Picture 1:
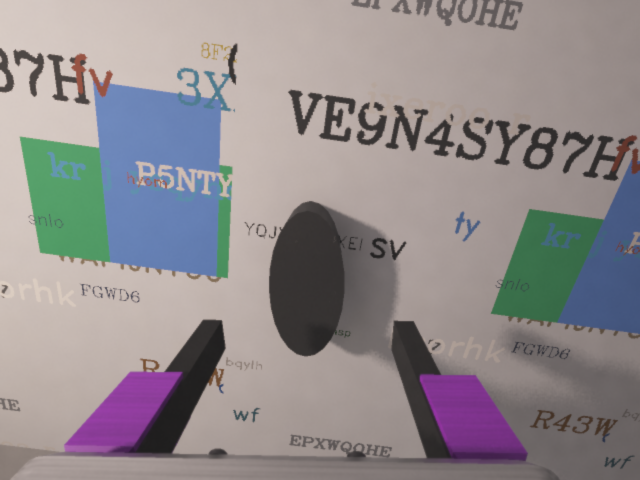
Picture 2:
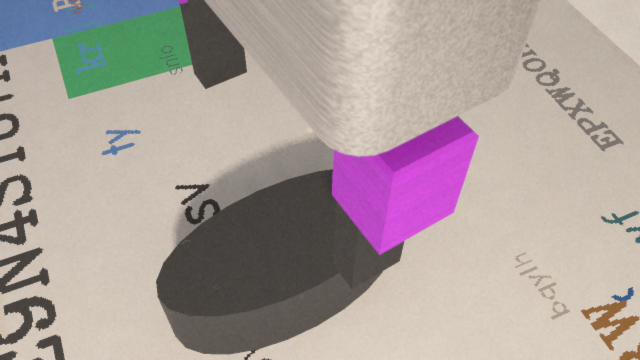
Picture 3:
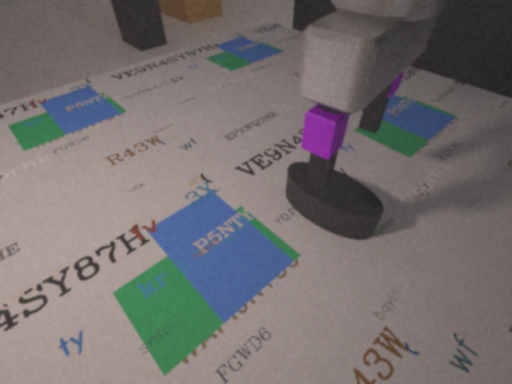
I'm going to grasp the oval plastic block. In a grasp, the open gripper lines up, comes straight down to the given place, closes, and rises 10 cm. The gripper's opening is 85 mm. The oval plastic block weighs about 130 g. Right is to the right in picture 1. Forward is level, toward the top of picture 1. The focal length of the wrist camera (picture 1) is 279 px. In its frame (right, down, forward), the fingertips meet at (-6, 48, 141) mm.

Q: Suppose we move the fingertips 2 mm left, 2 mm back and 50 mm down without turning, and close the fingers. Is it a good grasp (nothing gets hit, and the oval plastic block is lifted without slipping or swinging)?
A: Yes

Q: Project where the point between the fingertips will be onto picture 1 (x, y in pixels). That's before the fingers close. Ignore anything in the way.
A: (309, 290)

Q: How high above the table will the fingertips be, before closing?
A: 27 mm

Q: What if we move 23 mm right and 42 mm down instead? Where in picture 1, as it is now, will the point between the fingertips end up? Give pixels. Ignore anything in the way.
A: (347, 294)

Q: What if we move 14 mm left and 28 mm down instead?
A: (287, 305)

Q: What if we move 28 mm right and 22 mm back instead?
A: (360, 371)

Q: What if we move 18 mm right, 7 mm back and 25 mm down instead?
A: (339, 319)

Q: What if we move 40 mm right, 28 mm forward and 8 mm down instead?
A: (388, 278)

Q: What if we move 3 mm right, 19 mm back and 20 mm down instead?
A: (315, 341)

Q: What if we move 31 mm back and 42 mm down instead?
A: (312, 335)

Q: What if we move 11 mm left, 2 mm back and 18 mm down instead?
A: (290, 317)
